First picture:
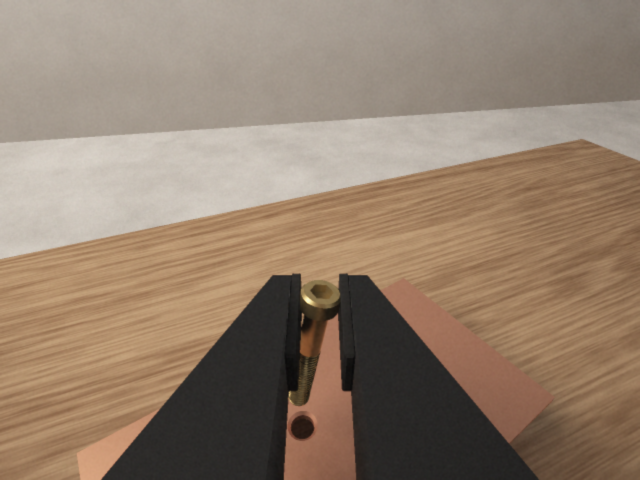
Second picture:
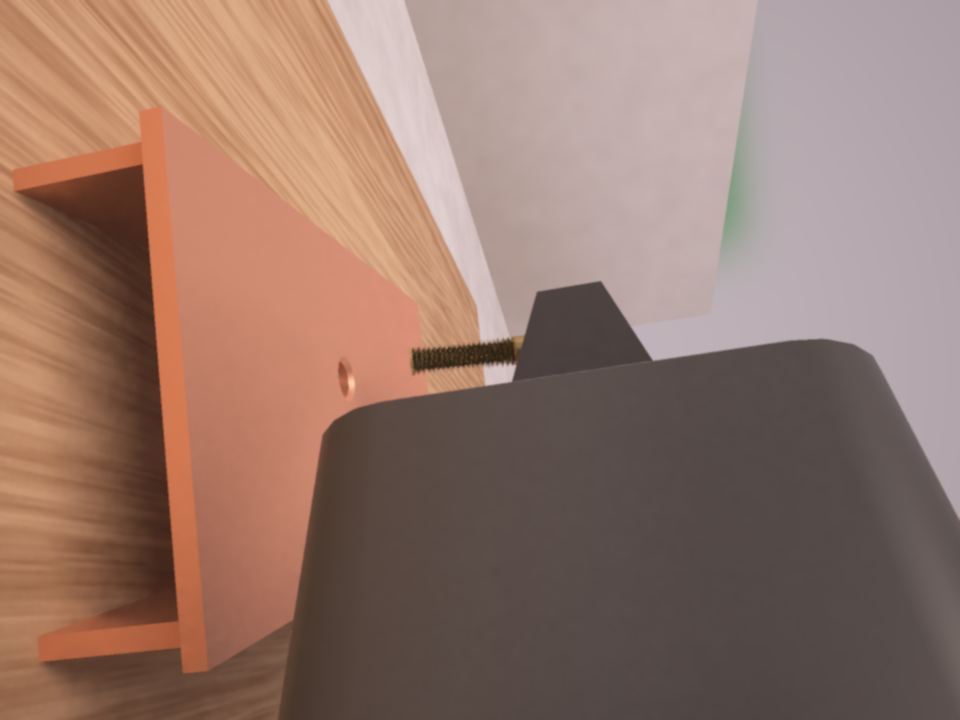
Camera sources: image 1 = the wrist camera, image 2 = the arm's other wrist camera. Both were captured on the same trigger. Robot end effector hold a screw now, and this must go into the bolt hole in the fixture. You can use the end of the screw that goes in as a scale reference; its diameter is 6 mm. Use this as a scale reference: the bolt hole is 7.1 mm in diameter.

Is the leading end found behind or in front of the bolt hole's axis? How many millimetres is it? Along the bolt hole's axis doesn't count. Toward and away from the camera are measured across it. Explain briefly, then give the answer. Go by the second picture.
The second picture: leading end at [410, 361], bolt hole at [346, 379]
The first picture: leading end at [298, 397], bolt hole at [302, 425]
Let g be the gap along the axis, d the offset away from the second picture's camera, and s the offset downward in the second picture
s ≈ -1.5 mm
In the second picture it looks 12.6 mm out along the axis: 0.95 g + 0.33 d = 12.6
In the first picture it looks -0.7 mm across the axis (right is positive): 0.8 d + 0.6 s = -0.7
Solving: g = 13.2 mm, d = 0.2 mm
So: behind, 0.2 mm
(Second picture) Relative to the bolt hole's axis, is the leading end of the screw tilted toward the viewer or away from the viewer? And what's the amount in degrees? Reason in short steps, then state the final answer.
Leading end at [410, 361]
20 mm back along its center line: [512, 351]
If it were straight, that would be at [512, 345]
The difference has a component of 1.7 px away from the viewer
At about 0.49 px/mm, that's 1.7 / 0.49 = 3.5 mm
Its back end leans asin(3.5 / 20) = 10° that way, so its leading end points toward the viewer
So: toward, 10°
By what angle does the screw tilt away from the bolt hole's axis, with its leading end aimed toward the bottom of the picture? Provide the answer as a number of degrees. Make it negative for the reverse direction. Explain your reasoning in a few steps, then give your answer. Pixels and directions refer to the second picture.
Leading end at [410, 361]
20 mm back along its center line: [512, 351]
If it were straight, that would be at [512, 345]
The difference has a component of 5.8 px toward the bottom of the picture
At about 5.19 px/mm, that's 5.8 / 5.19 = 1.1 mm
Its back end leans asin(1.1 / 20) = 3° that way, so its leading end points toward the top of the picture
So: -3
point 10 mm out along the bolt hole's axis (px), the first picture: [301, 407]
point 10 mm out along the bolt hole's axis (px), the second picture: [395, 371]
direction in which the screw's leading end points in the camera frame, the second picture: [-0.99, 0.10, -0.03]
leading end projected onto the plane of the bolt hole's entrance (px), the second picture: [346, 371]
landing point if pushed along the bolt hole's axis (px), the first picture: [300, 420]
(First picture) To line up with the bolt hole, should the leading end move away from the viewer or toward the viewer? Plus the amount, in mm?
toward, 1.4 mm
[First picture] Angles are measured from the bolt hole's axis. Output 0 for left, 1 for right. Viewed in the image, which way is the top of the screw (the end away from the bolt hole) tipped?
1
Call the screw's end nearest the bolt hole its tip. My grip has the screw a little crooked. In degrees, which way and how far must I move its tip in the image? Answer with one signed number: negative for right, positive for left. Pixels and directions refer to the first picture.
-10°
